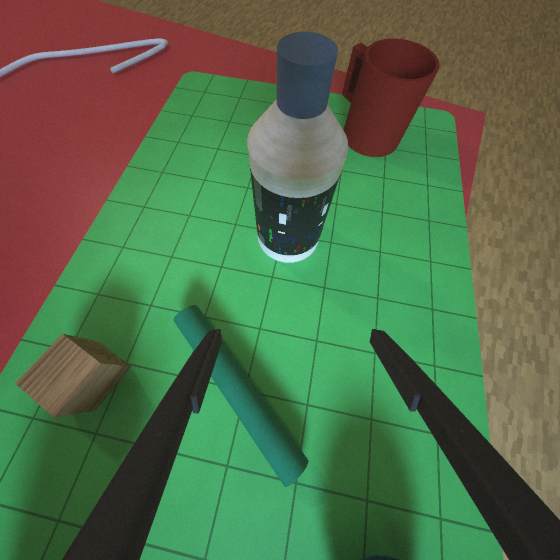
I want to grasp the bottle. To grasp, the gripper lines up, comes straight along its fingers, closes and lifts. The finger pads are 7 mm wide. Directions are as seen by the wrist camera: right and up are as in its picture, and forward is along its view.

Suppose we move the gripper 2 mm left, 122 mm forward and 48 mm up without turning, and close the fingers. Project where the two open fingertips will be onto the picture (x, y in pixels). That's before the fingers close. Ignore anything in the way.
(250, 253) and (319, 254)

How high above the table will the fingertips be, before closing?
16 mm

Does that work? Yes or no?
No

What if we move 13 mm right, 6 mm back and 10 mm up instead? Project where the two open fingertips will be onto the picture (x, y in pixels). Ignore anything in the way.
(249, 314) and (406, 314)

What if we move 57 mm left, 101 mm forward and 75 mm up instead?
(184, 220) and (260, 221)
